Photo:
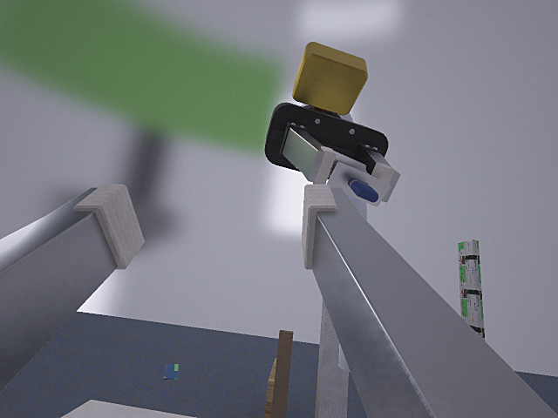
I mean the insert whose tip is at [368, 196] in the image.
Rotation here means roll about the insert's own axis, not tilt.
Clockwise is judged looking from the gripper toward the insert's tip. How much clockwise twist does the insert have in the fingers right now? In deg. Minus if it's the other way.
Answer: -7
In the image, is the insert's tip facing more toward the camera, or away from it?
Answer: toward
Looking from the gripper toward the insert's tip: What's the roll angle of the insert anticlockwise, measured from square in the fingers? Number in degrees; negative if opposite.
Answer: 7
